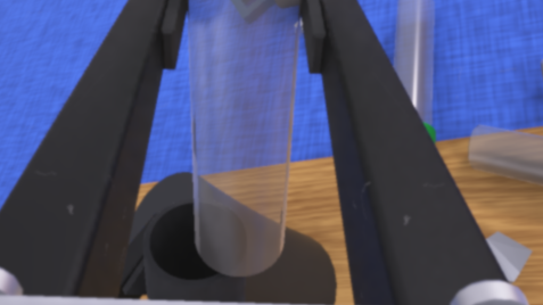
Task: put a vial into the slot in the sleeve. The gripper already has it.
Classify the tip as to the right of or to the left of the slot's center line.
right
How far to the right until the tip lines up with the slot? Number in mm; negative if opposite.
-11.1
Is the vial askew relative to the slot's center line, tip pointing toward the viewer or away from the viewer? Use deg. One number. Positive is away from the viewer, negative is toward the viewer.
0
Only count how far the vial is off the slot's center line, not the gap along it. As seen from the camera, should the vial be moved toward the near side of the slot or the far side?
far
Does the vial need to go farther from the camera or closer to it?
Farther from the camera, by 0.6 mm.
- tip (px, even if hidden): (239, 239)
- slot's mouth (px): (195, 238)
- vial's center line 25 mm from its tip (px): (241, 166)
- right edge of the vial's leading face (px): (279, 238)
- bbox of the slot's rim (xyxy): [149, 202, 240, 279]
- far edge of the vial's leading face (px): (238, 206)
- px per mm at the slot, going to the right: 4.0
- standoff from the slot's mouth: 0.4 mm
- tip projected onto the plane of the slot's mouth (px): (239, 240)
